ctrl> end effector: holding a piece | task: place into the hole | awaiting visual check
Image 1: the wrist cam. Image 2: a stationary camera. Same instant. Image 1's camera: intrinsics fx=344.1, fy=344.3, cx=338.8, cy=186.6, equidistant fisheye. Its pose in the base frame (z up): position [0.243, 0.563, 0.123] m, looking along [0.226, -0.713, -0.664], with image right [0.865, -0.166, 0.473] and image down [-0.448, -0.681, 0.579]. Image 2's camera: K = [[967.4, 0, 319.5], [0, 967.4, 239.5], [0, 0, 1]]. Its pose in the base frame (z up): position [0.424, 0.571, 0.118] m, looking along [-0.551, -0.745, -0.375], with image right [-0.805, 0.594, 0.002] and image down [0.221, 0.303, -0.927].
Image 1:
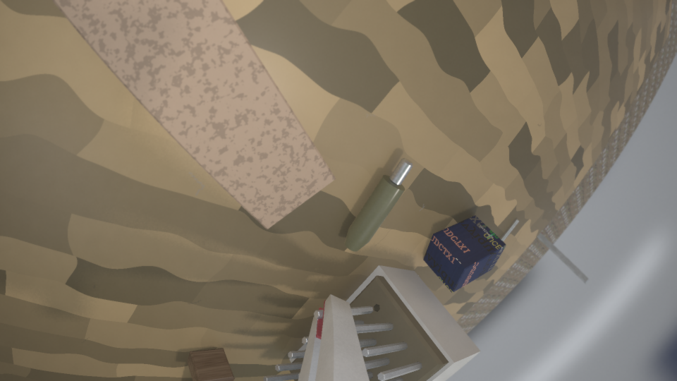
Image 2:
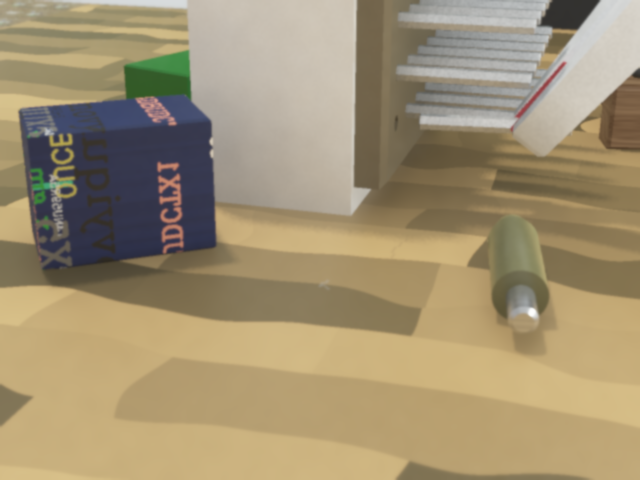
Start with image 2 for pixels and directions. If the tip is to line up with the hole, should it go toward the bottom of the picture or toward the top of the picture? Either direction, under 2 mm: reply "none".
none
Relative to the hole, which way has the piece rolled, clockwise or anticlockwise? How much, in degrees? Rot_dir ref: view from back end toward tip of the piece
Can't tell exactly from this view: probably between 21.0° clockwise and 9.0° anticlockwise. I'd look again from closer, or from another side.
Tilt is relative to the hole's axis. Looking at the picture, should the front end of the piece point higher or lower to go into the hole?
higher
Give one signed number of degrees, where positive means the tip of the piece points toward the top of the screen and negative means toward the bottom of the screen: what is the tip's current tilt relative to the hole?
-1.9
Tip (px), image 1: (370, 309)
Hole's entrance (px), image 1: (376, 307)
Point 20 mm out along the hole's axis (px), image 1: (352, 307)
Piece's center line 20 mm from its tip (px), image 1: (343, 312)
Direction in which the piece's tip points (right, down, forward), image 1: [0.71, 0.19, 0.68]
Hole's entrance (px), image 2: (396, 123)
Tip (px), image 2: (419, 121)
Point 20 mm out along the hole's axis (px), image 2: (476, 129)
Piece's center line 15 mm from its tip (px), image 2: (481, 124)
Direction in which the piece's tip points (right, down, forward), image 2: [-0.98, -0.07, 0.18]
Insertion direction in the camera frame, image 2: [-0.96, -0.11, 0.26]
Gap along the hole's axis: 0.6 cm
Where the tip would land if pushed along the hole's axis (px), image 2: (396, 119)
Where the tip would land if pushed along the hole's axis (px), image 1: (377, 309)
